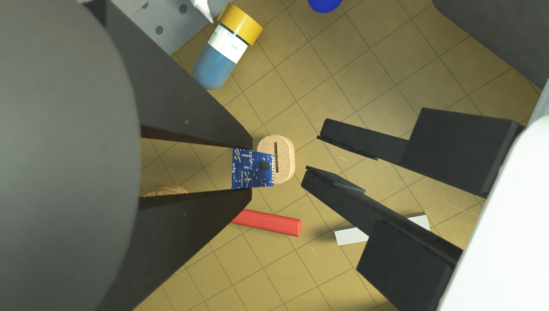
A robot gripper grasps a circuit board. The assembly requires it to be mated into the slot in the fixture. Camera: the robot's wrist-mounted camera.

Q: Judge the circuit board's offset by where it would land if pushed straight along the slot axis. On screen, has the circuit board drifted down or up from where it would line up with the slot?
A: Down
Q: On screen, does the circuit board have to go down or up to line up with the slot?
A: Up
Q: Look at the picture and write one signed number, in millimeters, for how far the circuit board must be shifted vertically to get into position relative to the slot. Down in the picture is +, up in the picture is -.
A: -8 mm
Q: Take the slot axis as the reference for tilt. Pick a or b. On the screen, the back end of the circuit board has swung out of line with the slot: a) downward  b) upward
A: b
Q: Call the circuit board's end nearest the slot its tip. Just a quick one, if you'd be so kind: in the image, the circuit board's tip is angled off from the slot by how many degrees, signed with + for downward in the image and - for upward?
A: +7°
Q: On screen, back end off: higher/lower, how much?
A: Higher, 7°
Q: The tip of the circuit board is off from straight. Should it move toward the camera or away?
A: away
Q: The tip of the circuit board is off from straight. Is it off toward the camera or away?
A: toward
